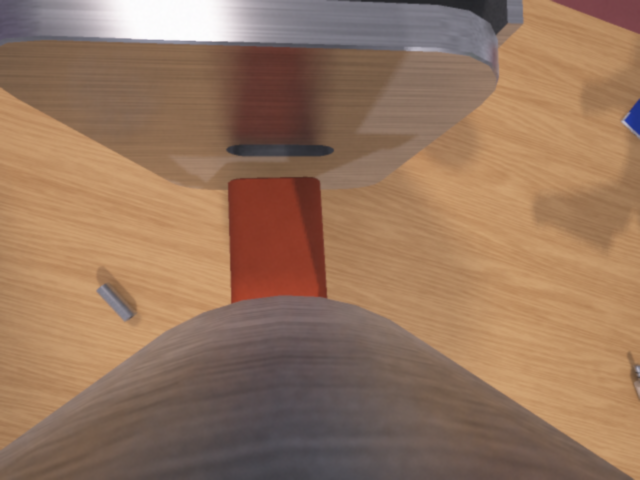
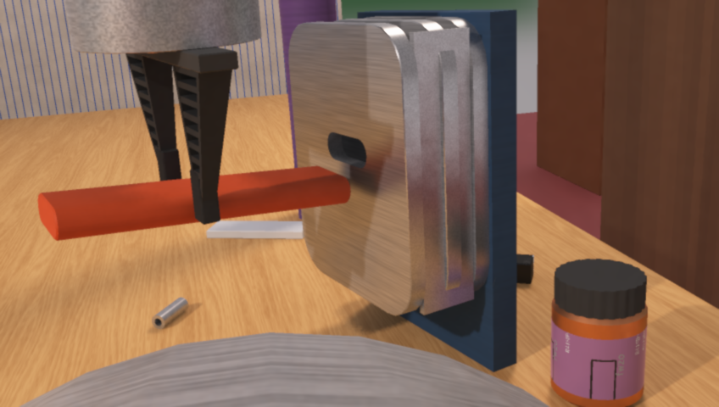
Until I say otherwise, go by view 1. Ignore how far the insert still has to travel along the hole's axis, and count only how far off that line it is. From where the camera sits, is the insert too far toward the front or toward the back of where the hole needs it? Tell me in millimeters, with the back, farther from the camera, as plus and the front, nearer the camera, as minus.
+15.3 mm

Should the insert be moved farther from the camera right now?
No

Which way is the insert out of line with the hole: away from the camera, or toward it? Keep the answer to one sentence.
It is out of line away from the camera.

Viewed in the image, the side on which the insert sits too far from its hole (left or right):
Left

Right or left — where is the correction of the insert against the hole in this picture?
Right

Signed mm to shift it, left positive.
-2.4 mm

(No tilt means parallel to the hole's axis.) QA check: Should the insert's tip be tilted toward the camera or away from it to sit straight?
The tip should be tilted 5° toward the camera.

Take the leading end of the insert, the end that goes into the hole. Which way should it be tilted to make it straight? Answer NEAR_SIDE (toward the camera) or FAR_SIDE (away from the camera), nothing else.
NEAR_SIDE
